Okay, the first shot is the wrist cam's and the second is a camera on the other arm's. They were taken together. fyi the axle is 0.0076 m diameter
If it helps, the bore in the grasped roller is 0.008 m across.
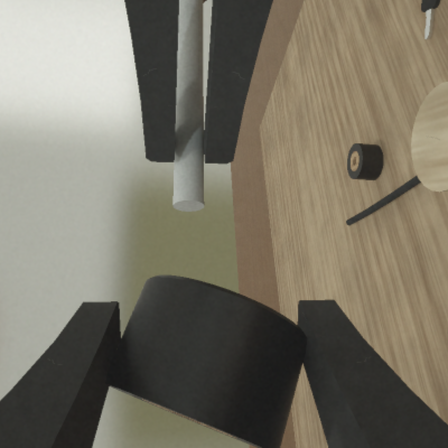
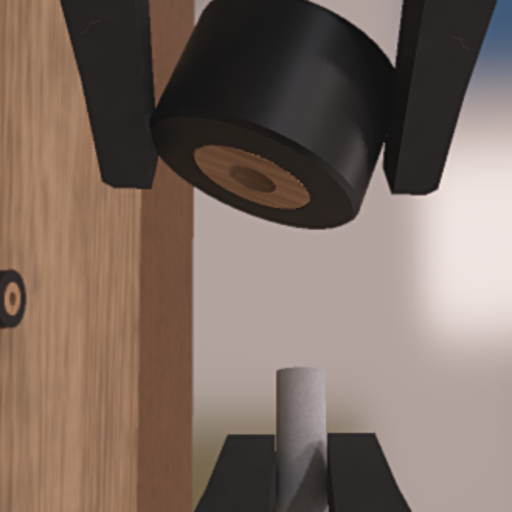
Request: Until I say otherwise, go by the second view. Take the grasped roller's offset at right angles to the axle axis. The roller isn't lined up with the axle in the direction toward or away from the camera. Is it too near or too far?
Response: Too near
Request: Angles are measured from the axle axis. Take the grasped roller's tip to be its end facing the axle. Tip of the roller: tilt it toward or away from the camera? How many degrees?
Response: Toward, 2°
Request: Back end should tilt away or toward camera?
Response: away
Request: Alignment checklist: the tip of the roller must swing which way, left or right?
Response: right
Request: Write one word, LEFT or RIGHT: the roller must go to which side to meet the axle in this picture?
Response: RIGHT
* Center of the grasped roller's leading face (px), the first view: [225, 310]
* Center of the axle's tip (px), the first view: [188, 206]
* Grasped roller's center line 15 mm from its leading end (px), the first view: [199, 386]
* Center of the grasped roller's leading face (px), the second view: [251, 179]
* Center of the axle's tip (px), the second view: [300, 371]
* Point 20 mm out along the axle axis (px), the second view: [298, 249]
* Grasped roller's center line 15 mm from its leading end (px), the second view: [285, 96]
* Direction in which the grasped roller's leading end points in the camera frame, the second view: [-0.34, 0.89, -0.29]
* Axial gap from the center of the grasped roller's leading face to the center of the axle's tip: 27.0 mm
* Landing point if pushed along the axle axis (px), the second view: [249, 357]
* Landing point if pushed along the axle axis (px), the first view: [222, 186]
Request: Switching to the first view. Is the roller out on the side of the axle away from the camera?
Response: No
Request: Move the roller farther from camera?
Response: Yes
